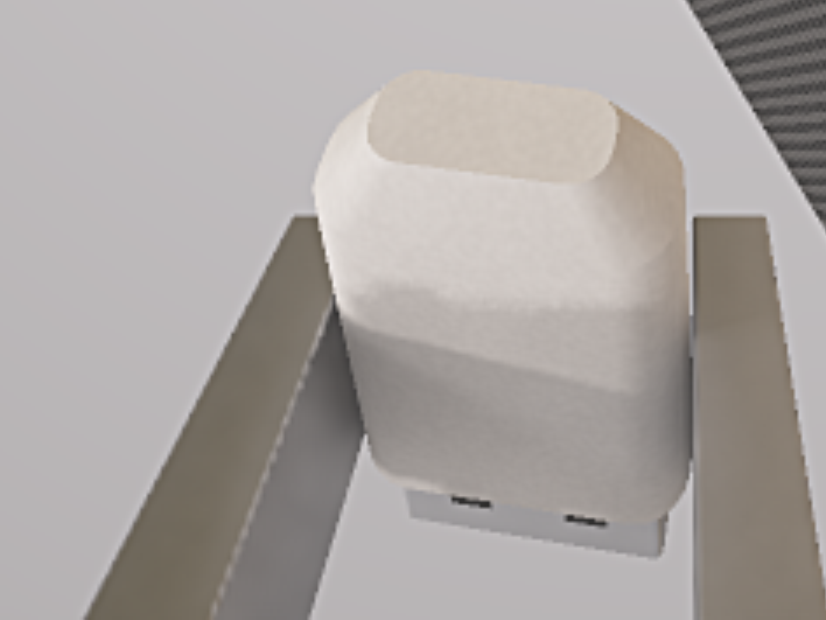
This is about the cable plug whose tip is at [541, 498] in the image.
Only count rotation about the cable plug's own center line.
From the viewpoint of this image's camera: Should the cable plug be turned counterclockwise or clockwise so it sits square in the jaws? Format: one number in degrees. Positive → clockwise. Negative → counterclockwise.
-9
